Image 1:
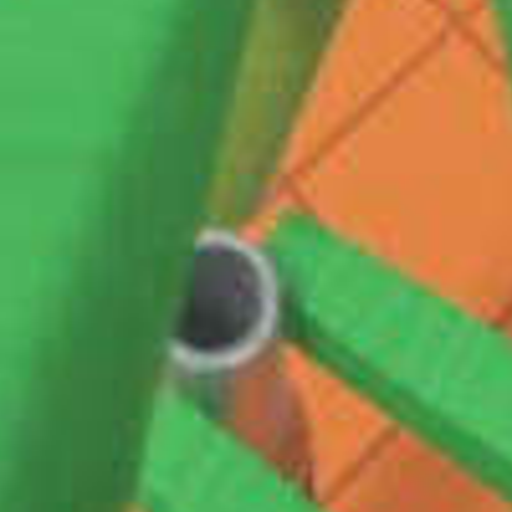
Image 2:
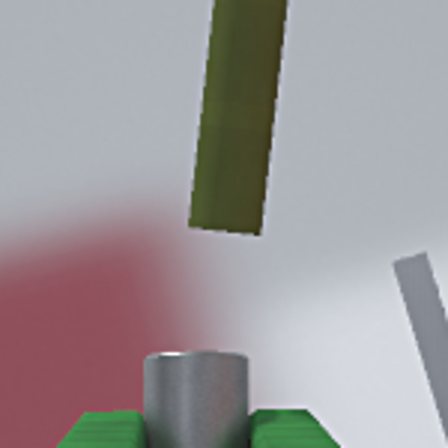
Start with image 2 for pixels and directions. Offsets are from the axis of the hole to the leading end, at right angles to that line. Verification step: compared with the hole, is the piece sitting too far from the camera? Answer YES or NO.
YES
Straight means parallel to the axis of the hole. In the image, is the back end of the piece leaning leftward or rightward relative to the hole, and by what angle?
Rightward, 7°
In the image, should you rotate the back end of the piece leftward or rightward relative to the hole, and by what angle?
Leftward, 7°
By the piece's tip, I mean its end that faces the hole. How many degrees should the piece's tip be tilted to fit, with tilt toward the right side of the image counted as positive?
7°
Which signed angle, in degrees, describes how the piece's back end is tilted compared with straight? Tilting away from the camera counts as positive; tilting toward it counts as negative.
-12°
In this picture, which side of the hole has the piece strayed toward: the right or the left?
It has strayed toward the right.
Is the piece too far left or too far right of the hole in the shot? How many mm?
Right, 4.2 mm
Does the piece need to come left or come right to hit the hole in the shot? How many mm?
Left, 4.2 mm
